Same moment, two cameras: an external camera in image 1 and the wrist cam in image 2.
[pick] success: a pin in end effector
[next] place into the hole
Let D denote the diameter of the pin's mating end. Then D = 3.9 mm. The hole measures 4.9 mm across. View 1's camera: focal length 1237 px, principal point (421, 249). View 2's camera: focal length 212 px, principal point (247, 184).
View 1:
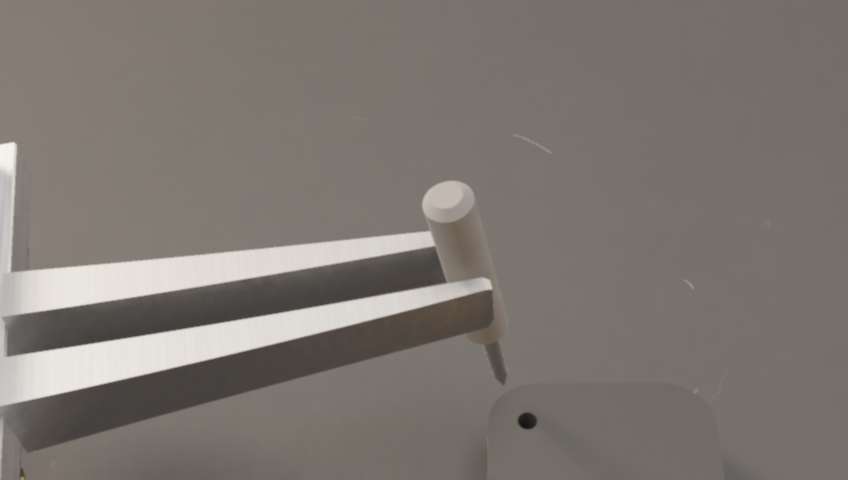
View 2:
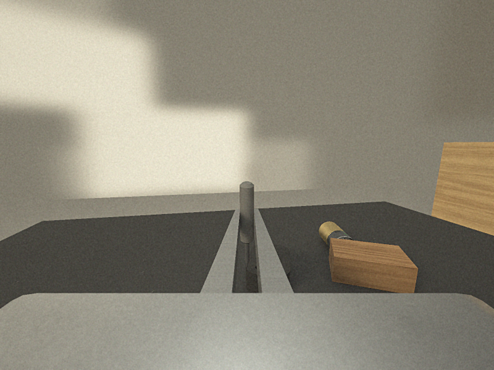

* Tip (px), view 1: (503, 384)
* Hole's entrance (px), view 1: (527, 420)
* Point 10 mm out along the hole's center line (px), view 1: (528, 399)
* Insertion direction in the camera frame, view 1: [0.03, 0.62, 0.79]
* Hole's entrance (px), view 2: (257, 267)
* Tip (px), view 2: (247, 266)
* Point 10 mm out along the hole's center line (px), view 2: (257, 257)
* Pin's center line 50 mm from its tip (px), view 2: (246, 214)
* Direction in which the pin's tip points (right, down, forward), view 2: [0.00, 0.93, 0.36]
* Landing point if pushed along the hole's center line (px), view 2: (247, 270)
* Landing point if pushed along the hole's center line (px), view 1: (503, 392)
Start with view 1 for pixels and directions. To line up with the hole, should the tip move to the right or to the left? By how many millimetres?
Right, 6.4 mm
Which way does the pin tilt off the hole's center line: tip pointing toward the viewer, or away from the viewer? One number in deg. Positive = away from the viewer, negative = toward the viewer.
2
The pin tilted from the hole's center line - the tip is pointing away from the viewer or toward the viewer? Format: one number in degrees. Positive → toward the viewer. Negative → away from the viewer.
-2
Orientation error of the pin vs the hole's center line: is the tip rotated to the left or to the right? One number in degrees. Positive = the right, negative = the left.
10
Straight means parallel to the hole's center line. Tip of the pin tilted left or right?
Right
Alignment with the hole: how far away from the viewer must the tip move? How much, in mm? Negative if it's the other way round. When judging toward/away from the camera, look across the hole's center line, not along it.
-7.8
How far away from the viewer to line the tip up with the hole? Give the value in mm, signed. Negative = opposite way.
-7.8
